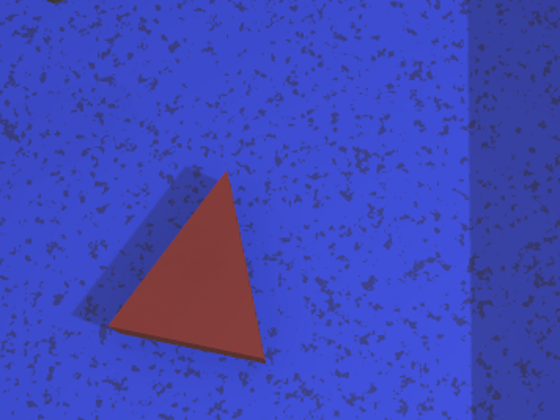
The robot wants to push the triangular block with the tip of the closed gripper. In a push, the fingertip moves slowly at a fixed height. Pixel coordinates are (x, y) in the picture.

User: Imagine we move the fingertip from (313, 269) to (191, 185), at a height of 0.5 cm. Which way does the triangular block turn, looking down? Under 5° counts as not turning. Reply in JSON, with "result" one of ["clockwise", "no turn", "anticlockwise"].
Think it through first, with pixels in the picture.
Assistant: In the picture, it goes mostly left.
The center of mass is at (202, 288).
The push's line passes above the center of mass.
Pushing left, above the center of mass, turns it counterclockwise.
Answer: {"result": "anticlockwise"}
